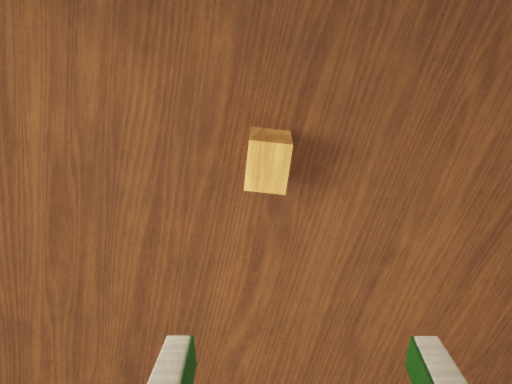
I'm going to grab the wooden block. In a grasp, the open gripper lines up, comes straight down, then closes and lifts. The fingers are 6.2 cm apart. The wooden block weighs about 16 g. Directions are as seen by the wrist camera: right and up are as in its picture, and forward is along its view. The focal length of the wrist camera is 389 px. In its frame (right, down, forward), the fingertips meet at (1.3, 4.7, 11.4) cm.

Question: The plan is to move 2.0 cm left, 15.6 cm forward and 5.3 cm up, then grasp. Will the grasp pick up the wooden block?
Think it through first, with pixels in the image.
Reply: Open fingertips: (201, 183) and (290, 182)
Their height above the table: 0.7 cm
Way in: clear.
The fingers overlap it by 2.3 cm from their tips.
They only catch its edge, so the first finger pushes it aside.
Answer: No.
